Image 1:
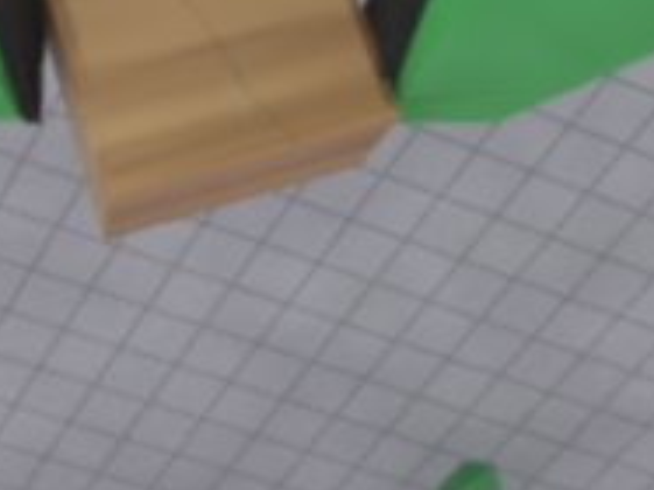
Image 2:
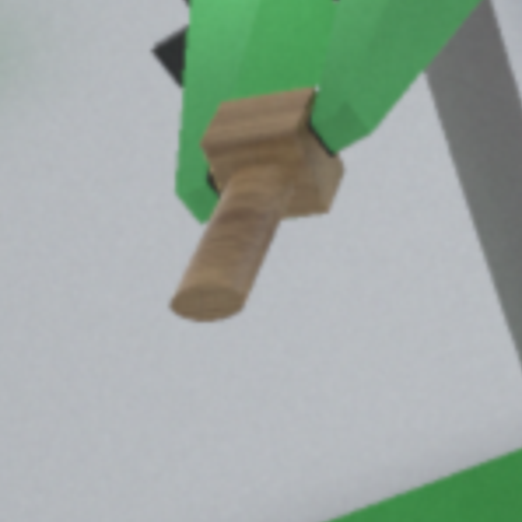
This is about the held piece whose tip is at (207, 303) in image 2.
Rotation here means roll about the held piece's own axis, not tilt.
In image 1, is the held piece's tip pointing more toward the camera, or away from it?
Away

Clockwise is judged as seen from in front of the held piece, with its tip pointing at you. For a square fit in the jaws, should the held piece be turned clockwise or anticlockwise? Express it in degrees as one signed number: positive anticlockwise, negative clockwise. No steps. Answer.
+18

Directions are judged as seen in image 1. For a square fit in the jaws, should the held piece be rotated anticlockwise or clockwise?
Clockwise
